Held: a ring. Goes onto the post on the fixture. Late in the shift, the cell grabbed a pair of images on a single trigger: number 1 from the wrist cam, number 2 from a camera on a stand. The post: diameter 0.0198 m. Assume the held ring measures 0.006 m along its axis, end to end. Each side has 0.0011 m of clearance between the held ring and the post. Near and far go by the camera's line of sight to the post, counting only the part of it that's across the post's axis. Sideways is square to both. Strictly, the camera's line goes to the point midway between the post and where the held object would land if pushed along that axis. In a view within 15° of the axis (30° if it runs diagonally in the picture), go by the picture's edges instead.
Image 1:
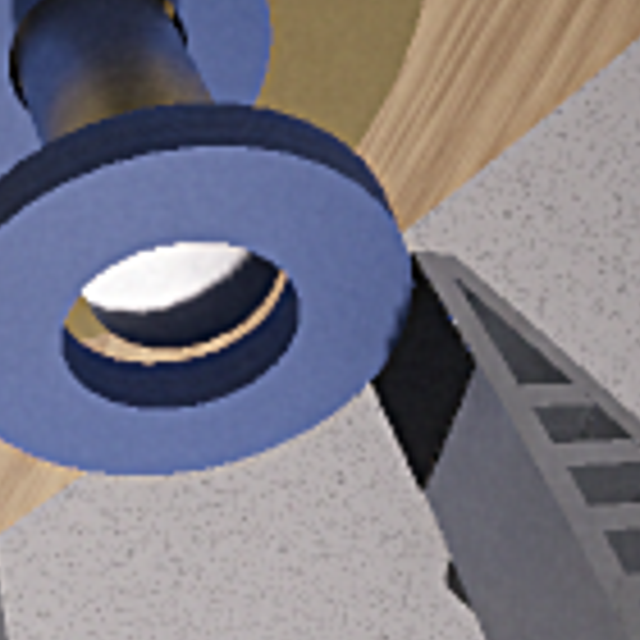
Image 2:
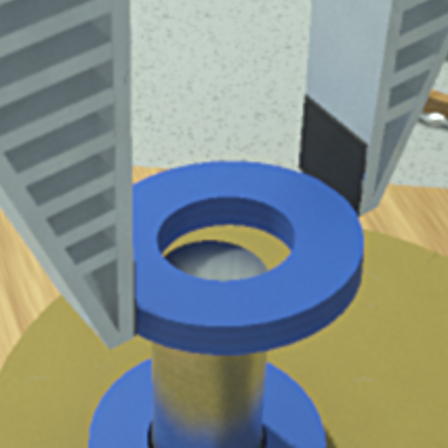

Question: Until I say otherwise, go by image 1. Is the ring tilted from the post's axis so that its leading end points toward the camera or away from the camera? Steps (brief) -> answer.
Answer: If it were straight, the ring would be seen about 41° from end-on
It's seen about 47° from end-on
Its rear end leans 47 - 41 = 6° away from the camera, so its leading end points toward the camera
Answer: Toward
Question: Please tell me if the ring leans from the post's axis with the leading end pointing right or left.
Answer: Right
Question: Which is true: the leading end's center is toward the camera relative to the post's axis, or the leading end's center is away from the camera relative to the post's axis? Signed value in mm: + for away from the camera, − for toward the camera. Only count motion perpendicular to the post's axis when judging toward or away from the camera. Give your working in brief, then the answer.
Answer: Image 1: leading end at (171, 284), post at (185, 270)
Image 2: leading end at (226, 266), post at (211, 283)
Let g be the gap along the axis, d the offset away from image 1's camera, and s the offset to the right in image 1
s ≈ -1.7 mm
In image 1 it looks 0.7 mm out along the axis: 0.65 g + 0.76 d + 0.01 s = 0.7
In image 2 it looks 2.5 mm across the axis (right is positive): -0.9 d - 0.43 s = 2.5
Solving: g = 3.4 mm, d = -2.0 mm
Answer: -2.0
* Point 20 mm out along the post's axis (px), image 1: (239, 412)
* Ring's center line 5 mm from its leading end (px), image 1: (180, 323)
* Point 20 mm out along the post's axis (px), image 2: (213, 194)
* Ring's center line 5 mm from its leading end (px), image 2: (226, 241)
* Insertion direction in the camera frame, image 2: [0.01, 0.73, 0.69]
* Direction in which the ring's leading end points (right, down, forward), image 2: [0.06, 0.82, 0.57]
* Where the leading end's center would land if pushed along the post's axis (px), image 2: (226, 280)
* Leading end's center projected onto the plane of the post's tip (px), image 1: (163, 262)
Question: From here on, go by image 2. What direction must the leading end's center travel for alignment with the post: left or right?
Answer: Left
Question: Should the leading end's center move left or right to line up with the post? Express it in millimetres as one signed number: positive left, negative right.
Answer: 2.5
